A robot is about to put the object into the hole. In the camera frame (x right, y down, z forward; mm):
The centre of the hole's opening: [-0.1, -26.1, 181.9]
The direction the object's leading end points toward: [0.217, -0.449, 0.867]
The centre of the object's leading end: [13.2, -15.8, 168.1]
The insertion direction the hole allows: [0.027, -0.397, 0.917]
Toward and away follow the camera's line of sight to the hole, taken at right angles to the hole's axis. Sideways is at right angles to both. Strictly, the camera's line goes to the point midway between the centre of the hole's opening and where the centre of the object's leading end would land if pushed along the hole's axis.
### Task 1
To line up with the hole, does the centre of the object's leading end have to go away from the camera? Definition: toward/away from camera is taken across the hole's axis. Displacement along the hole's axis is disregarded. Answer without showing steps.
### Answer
No
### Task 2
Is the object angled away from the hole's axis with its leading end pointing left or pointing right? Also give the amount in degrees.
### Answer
11 deg right
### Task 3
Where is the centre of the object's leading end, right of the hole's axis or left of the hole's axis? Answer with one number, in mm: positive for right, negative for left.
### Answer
14
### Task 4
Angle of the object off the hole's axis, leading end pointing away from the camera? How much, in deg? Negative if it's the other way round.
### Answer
-4
